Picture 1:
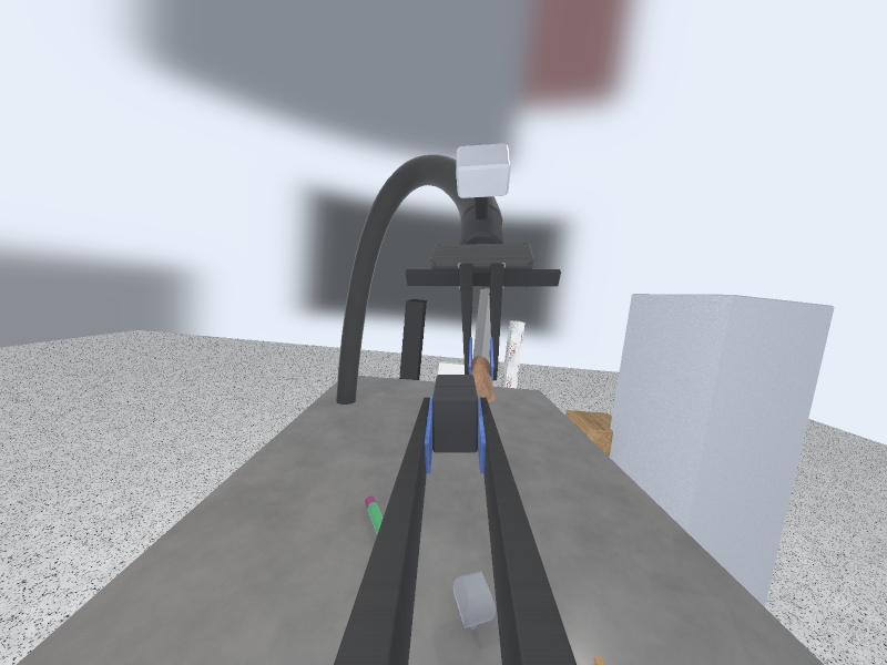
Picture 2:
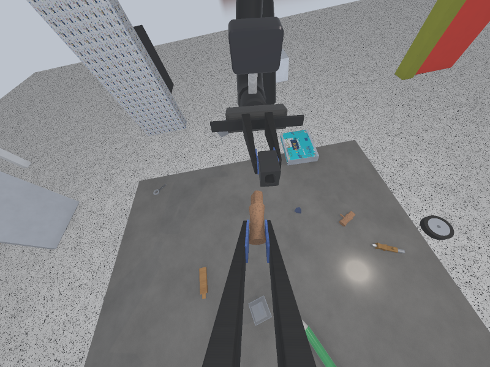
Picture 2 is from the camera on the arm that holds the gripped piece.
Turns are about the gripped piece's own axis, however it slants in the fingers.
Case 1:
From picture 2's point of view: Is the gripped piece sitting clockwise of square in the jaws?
yes
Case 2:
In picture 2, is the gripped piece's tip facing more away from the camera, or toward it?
away
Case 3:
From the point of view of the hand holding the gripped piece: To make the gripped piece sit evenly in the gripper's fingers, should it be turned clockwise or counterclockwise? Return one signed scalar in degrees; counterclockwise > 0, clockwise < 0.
23
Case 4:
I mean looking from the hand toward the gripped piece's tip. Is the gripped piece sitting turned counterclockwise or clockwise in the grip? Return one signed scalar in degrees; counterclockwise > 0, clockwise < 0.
-23
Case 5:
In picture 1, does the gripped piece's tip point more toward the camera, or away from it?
toward
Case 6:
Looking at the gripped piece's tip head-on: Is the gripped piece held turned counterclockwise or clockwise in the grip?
counterclockwise
